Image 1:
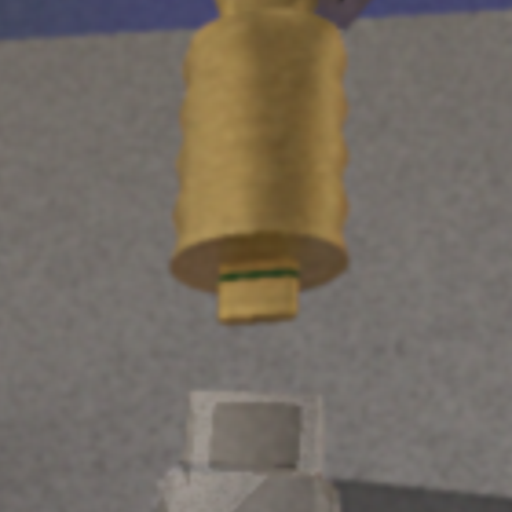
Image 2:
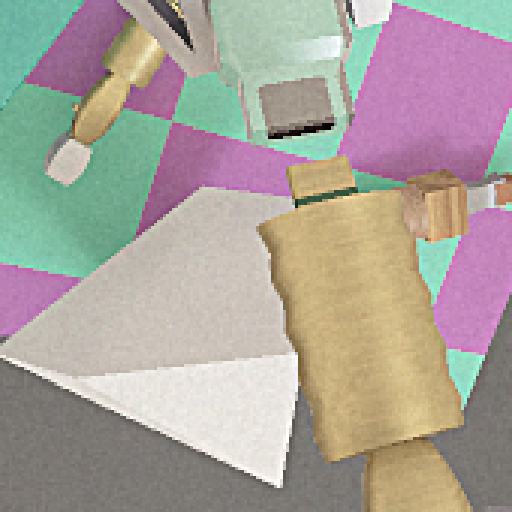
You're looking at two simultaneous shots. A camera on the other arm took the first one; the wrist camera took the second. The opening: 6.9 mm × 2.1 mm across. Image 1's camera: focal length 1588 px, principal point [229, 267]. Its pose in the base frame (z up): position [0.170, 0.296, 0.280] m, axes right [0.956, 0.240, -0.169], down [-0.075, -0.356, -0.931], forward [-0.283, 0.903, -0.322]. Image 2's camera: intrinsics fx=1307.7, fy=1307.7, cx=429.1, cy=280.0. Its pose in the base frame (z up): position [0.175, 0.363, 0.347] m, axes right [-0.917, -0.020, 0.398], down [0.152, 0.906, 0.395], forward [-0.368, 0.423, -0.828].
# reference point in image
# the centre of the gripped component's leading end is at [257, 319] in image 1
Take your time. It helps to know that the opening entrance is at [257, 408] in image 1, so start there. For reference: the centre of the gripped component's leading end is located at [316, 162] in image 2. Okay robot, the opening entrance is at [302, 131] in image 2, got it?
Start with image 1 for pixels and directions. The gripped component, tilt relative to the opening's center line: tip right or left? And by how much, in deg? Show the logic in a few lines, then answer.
Tip at [257, 319]
30 mm back along its center line: [265, 22]
If it were straight, that would be at [283, 16]
The difference has a component of 16.9 px left
At about 11.55 px/mm, that's 16.9 / 11.55 = 1.5 mm
Its back end leans asin(1.5 / 30) = 3° that way, so its tip points right
=> 3° right
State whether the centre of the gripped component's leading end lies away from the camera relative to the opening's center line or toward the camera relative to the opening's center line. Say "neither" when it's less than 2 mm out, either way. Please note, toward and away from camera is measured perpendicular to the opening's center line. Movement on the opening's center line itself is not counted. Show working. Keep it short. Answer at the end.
Image 1: tip at [257, 319], opening at [257, 408]
Image 2: tip at [316, 162], opening at [302, 131]
Let g be the gap along the axis, d the offset away from image 1's camera, and s the offset to the right in image 1
s ≈ -0.6 mm
In image 1 it looks 6.8 mm out along the axis: 0.9 g - 0.43 d = 6.8
In image 2 it looks 3.1 mm out along the axis: 0.95 g + 0.31 d = 3.1
Solving: g = 5.0 mm, d = -5.3 mm
=> Toward
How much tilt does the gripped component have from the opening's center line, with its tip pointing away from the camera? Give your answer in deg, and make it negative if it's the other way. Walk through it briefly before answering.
Tip at [257, 319]
30 mm back along its center line: [265, 22]
If it were straight, that would be at [283, 16]
The difference has a component of 6.3 px away from the camera
At about 7.47 px/mm, that's 6.3 / 7.47 = 0.8 mm
Its back end leans asin(0.8 / 30) = 2° that way, so its tip points toward the camera
=> -2
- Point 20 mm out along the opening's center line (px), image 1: [275, 194]
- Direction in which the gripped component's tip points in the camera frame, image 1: [-0.03, 0.84, -0.54]
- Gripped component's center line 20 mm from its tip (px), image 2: [373, 365]
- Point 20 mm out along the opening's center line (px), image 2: [346, 325]
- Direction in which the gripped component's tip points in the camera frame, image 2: [-0.28, -0.95, 0.15]
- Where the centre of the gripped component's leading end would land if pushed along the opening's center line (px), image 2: [305, 113]
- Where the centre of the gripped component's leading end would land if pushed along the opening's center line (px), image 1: [252, 377]
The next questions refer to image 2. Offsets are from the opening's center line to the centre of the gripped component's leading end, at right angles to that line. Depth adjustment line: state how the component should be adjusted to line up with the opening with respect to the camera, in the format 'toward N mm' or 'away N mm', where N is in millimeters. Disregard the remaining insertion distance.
away 5.2 mm
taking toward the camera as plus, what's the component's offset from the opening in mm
+5.2 mm
